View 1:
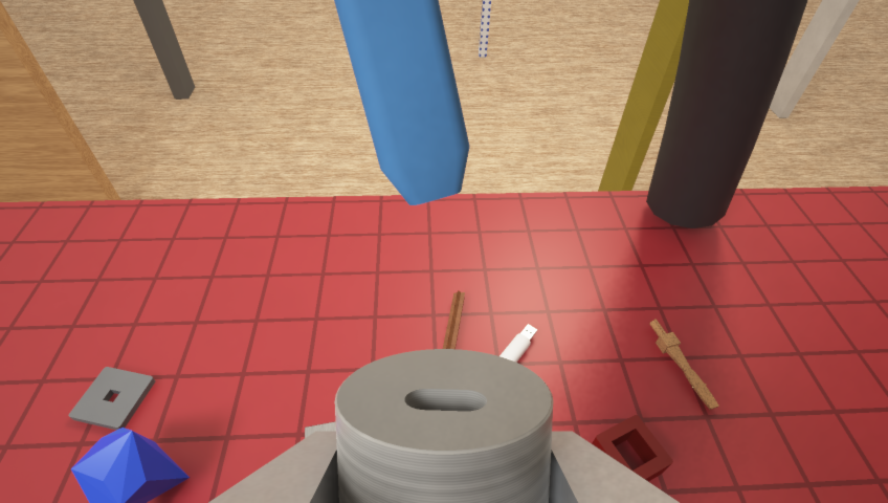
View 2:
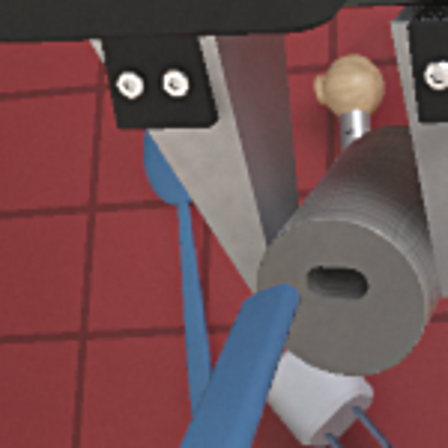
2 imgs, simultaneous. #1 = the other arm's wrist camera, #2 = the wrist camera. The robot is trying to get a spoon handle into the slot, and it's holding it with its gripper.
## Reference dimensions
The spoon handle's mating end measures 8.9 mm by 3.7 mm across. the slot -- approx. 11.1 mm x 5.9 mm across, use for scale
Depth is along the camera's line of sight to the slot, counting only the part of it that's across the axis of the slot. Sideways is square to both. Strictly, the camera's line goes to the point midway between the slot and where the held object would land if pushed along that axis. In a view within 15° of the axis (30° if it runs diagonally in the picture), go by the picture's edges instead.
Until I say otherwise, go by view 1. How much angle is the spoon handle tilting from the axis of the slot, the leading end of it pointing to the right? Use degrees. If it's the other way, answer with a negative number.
+13.3

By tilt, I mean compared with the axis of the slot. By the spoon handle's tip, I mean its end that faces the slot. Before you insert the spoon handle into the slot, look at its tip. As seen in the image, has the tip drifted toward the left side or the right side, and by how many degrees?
The right side, 13.3 degrees

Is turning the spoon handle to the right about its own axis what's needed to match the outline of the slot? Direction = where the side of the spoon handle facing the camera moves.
no

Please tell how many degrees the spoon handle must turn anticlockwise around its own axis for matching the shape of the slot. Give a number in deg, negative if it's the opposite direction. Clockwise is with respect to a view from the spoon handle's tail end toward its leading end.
-16.8

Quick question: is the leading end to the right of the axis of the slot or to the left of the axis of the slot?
left

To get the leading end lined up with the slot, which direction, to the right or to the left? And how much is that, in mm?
right, 1.2 mm

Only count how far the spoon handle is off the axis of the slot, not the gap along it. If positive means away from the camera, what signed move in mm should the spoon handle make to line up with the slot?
+12.8 mm

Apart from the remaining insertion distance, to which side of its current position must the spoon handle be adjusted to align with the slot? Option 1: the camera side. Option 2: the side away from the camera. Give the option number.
2

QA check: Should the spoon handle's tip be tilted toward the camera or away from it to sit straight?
The tip should be tilted 7.2° toward the camera.
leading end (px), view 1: [435, 197]
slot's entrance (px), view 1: [445, 399]
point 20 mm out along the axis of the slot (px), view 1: [445, 253]
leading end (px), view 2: [274, 293]
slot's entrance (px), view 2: [336, 283]
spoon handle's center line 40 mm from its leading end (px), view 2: [230, 406]
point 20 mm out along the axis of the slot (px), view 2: [297, 342]
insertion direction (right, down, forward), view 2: [0.20, -0.33, 0.92]
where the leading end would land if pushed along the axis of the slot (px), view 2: [332, 213]
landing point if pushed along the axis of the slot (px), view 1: [435, 456]

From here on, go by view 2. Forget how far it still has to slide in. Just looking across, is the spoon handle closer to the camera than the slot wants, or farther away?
closer
